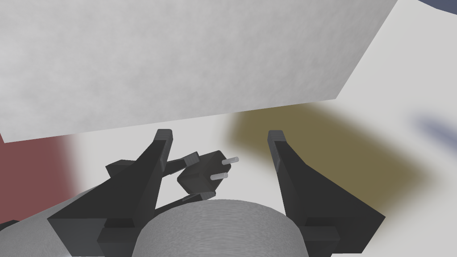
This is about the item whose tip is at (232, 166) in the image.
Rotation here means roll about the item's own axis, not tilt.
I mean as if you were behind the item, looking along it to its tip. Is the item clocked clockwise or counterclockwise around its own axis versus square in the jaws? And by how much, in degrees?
Clockwise, 17°
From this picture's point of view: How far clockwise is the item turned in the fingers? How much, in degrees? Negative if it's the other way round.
-17
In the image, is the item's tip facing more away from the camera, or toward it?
Toward
